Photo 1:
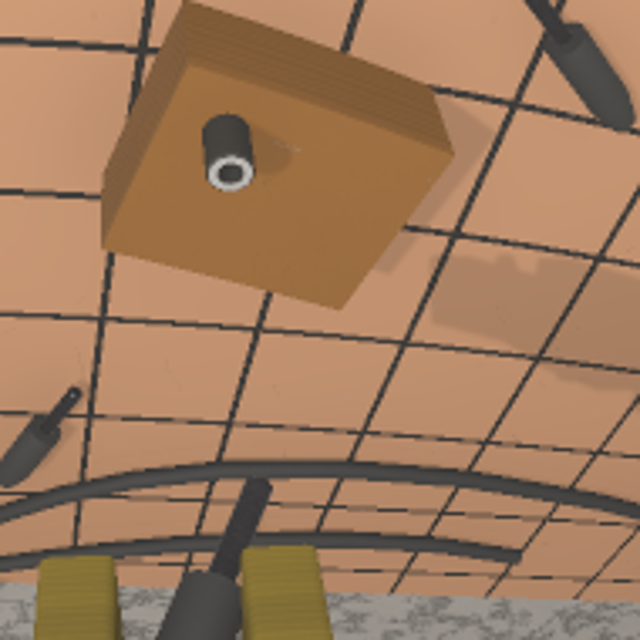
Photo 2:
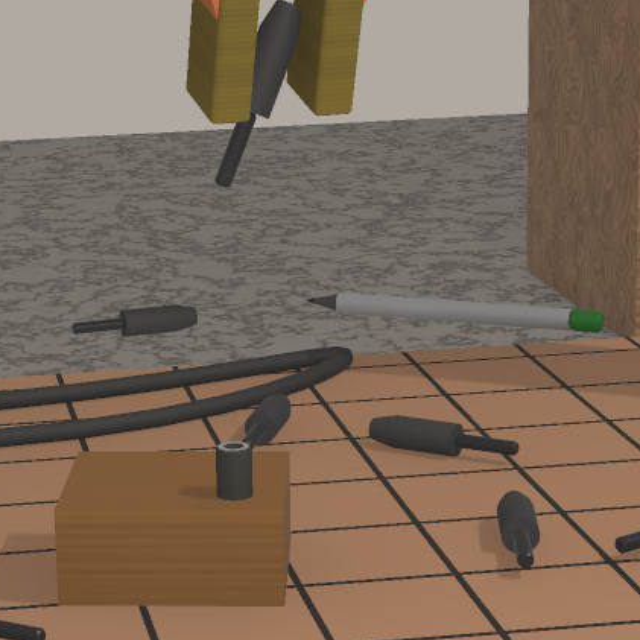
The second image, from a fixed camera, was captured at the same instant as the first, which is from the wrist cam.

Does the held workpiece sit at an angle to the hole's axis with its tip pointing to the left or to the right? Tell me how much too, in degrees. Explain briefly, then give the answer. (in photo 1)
Tip at (260, 481)
20 mm back along its center line: (210, 603)
If it were straight, that would be at (273, 611)
The difference has a component of 62.4 px to the left
At about 7.87 px/mm, that's 62.4 / 7.87 = 7.9 mm
Its rear end leans asin(7.9 / 20) = 23° that way, so its tip points to the right
Final answer: 23° right
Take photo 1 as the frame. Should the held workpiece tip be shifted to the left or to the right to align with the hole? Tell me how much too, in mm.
0.4 mm right
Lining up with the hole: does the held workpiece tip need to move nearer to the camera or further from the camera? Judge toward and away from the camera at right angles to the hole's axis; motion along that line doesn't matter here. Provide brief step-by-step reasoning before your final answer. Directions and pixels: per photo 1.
Photo 1: tip at (260, 481), hole at (230, 173)
Photo 2: tip at (221, 185), hole at (233, 446)
Let g be the gap along the axis, d the offset away from photo 1's camera, and s the offset to the right in photo 1
s ≈ -0.4 mm
In photo 1 it looks 41.6 mm out along the axis: 0.63 g + 0.78 d = 41.6
In photo 2 it looks 59.5 mm out along the axis: 0.96 g + 0.27 d - 0.12 s = 59.5
Solving: g = 60.7 mm, d = 4.3 mm
Final answer: nearer
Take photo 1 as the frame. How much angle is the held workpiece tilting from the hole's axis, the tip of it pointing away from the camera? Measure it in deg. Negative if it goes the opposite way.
2
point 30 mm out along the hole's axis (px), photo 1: (244, 297)
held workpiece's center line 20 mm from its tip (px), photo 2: (252, 103)
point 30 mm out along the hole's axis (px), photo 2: (230, 321)
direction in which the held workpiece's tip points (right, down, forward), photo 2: [-0.35, 0.93, 0.10]
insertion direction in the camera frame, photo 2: [0.03, 0.97, 0.24]
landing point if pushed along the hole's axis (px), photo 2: (227, 441)
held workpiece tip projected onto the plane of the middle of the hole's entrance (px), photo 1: (230, 192)
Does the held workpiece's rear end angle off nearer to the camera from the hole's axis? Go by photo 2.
no
